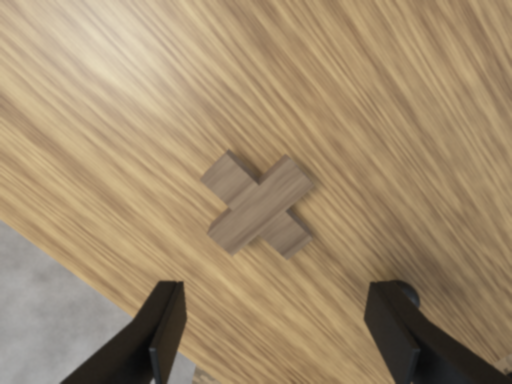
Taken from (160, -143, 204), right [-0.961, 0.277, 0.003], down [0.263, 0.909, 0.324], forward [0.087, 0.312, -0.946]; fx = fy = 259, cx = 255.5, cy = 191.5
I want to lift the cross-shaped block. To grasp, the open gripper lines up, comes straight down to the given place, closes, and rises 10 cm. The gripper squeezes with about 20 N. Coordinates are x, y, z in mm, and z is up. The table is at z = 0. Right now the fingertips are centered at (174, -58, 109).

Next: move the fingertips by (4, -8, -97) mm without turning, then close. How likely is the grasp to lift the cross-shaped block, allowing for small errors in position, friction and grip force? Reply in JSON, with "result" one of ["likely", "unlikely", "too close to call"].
{"result": "likely"}

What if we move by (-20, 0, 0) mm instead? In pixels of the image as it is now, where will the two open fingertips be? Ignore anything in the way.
(228, 289) and (410, 290)

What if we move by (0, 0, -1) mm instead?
(186, 298) and (365, 298)

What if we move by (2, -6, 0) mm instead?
(176, 291) and (359, 291)
